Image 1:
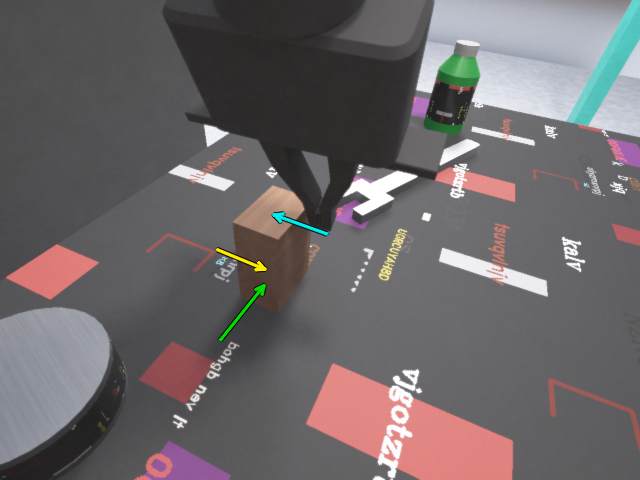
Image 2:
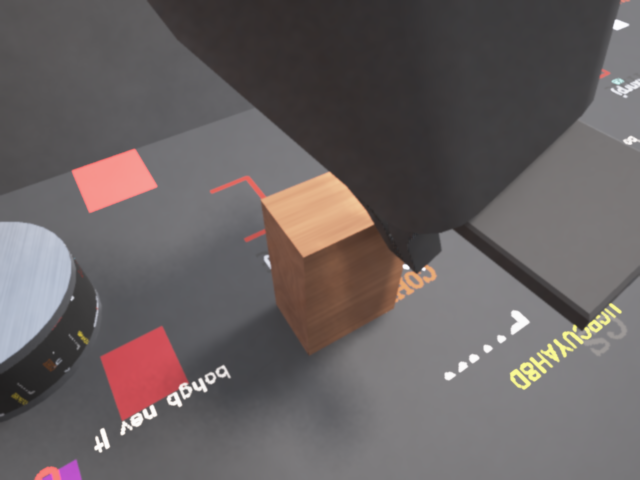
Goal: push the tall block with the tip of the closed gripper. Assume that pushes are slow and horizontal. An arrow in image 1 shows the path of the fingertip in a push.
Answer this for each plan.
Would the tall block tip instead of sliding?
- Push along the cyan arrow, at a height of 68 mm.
Yes.
